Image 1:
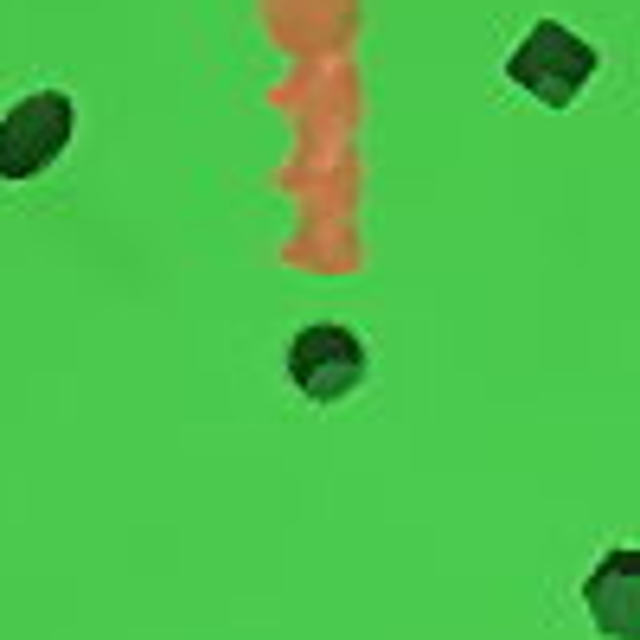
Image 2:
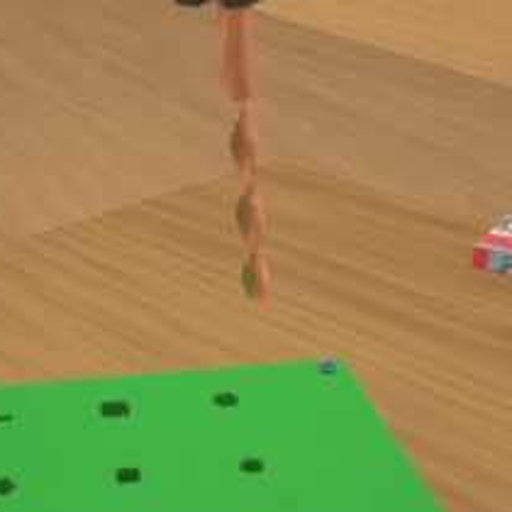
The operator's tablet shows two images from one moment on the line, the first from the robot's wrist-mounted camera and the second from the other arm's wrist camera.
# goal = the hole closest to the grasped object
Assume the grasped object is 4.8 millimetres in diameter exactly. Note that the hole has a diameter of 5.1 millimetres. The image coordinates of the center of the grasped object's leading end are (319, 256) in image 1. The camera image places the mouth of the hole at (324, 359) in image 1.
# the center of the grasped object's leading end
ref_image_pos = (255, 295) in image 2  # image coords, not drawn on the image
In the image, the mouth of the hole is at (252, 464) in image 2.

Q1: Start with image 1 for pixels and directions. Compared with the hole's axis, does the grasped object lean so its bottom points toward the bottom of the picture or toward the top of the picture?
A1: down
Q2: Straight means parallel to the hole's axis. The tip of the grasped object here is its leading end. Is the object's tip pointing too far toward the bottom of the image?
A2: Yes
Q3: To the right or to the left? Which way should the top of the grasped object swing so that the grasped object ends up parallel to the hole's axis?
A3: left
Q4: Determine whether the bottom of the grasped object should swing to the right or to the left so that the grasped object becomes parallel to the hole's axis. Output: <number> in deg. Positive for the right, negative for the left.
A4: 3
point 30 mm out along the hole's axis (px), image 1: (292, 277)
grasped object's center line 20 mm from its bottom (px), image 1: (315, 131)
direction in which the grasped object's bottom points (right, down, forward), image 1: [-0.01, 0.44, 0.90]
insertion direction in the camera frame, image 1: [0.05, 0.31, 0.95]
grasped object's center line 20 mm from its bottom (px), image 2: (247, 189)
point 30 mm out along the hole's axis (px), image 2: (262, 331)
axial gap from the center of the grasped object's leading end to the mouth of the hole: 3.7 cm
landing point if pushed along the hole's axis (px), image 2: (244, 460)
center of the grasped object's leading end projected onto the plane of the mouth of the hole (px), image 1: (354, 359)
